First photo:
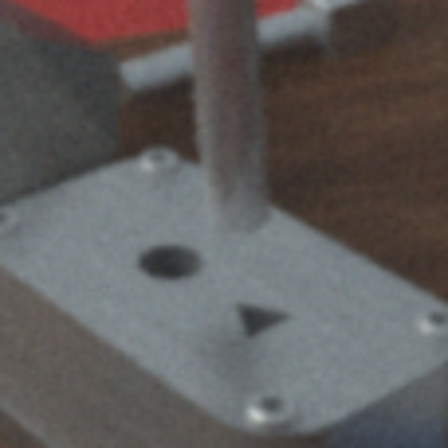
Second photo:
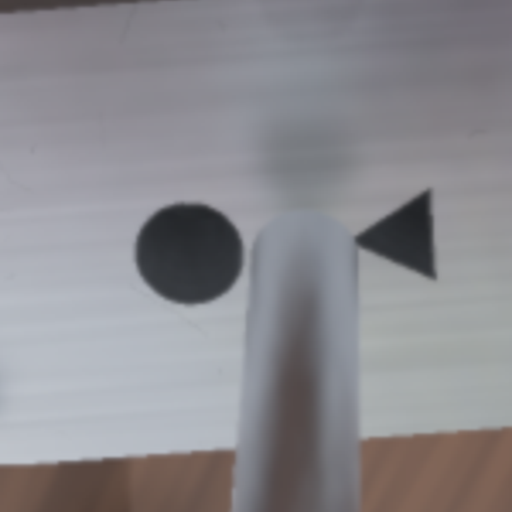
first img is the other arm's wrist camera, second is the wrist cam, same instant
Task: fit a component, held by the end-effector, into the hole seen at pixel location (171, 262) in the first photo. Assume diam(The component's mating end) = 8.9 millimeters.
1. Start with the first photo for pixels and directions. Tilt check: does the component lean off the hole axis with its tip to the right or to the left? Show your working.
Tip at [238, 217]
30 mm back along its center line: [223, 21]
If it were straight, that would be at [244, 16]
The difference has a component of 21.3 px to the left
At about 7.79 px/mm, that's 21.3 / 7.79 = 2.7 mm
Its back end leans asin(2.7 / 30) = 5° that way, so its tip points to the right
So: Right
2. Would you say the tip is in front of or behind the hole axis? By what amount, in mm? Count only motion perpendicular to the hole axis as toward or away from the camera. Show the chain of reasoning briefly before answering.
The first photo: tip at [238, 217], hole at [171, 262]
The second photo: tip at [304, 258], hole at [189, 254]
Let g be the gap along the axis, d the offset away from the first photo's camera, and s the offset to the right in the first photo
s ≈ 9.2 mm
In the first photo it looks 6.3 mm out along the axis: 0.85 g + 0.52 d - 0.01 s = 6.3
In the second photo it looks 9.4 mm across the axis (right is positive): -0.87 d + 0.49 s = 9.4
Solving: g = 11.0 mm, d = -5.6 mm
So: In front, 5.6 mm
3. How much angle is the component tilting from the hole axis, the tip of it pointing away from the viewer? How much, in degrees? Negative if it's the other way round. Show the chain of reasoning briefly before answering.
If it were straight, the component would be seen about 60° from end-on
It's seen about 57° from end-on
Its back end leans 60 - 57 = 3° toward the viewer, so its tip points away from the viewer
So: 3
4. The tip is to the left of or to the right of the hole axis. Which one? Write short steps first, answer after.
Tip at [238, 217], hole at [171, 262]
Gap along the axis ≈ 11.0 mm
Pushed straight in, it lands at [236, 284]
Its miss has a component of 65.4 px to the right
Scale that way ≈ 7.09 px/mm
Offset = 65.4 / 7.09 = 9.2 mm
So: Right
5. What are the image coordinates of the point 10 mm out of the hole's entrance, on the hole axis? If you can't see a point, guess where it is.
[171, 201]
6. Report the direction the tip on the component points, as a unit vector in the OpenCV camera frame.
[0.07, 0.88, 0.48]
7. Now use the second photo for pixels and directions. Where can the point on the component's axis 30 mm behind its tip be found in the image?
[297, 460]
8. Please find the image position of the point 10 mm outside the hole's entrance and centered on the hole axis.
[184, 300]
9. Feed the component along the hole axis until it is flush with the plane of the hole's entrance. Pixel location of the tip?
[304, 209]
